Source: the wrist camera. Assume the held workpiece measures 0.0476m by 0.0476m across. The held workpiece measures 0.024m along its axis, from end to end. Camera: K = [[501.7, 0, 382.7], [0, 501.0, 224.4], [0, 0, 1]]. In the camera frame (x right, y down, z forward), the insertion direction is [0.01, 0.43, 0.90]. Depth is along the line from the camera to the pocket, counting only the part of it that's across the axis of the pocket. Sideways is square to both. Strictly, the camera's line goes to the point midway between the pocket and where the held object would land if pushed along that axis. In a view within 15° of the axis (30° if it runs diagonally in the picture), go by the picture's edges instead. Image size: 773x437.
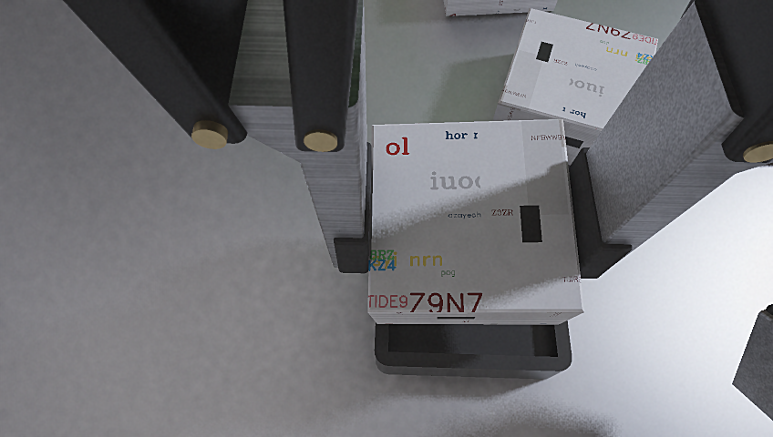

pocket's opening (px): (469, 274)
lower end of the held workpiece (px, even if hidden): (463, 238)
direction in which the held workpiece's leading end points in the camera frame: [0.08, 0.31, 0.95]
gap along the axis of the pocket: 16.4 mm
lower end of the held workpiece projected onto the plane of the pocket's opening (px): (456, 259)
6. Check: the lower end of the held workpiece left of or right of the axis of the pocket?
left
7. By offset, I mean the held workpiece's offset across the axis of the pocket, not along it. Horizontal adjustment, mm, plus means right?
5.3 mm
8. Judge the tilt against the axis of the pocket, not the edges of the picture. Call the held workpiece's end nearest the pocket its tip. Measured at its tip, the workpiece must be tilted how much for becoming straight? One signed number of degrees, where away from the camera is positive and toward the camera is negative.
-8°
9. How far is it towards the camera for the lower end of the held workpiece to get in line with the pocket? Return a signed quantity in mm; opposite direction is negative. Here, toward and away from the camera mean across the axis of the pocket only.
+2.9
